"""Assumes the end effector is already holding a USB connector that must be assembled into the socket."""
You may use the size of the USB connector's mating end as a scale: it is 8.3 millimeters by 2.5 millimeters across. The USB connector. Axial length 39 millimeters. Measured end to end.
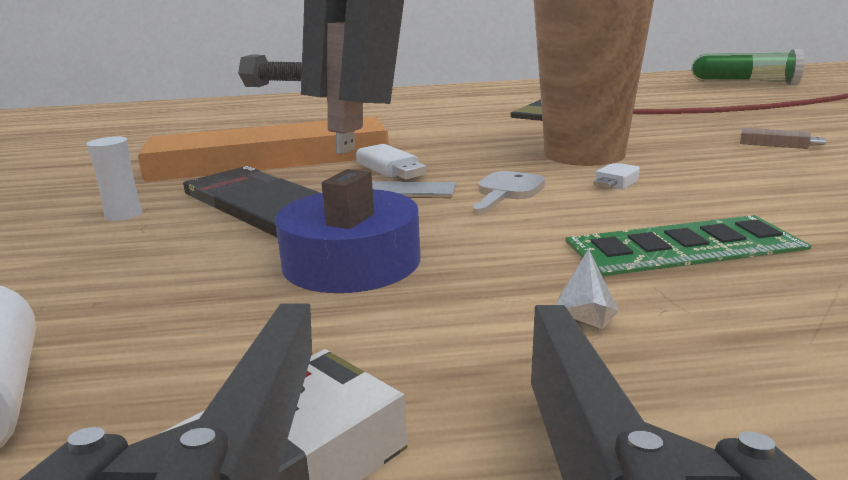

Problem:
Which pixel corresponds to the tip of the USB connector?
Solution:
[345, 151]

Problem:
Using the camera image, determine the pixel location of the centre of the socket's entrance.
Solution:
[346, 177]

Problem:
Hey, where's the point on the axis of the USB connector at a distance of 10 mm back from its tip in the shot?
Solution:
[345, 120]

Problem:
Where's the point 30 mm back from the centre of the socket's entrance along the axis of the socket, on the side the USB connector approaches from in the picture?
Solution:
[338, 82]

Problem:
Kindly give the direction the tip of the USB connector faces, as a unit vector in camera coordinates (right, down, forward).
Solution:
[-0.04, 0.93, 0.36]

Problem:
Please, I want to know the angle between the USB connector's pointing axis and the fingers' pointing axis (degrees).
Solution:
9 deg

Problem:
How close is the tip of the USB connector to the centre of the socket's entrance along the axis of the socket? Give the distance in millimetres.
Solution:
8.2 mm

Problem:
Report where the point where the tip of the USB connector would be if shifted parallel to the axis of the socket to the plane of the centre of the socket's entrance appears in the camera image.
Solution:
[347, 176]

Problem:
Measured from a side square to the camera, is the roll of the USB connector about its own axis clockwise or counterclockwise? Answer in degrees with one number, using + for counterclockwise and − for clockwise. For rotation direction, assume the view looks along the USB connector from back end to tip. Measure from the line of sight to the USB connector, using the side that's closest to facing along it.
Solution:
-33

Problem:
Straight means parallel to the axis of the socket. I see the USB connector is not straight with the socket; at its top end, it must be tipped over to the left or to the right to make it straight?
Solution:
It must be tipped to the left.

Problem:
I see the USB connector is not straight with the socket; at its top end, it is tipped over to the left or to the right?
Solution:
It is tipped to the right.

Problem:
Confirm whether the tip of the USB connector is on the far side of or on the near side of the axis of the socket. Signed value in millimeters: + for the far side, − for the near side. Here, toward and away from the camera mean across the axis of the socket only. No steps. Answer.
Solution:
0.6
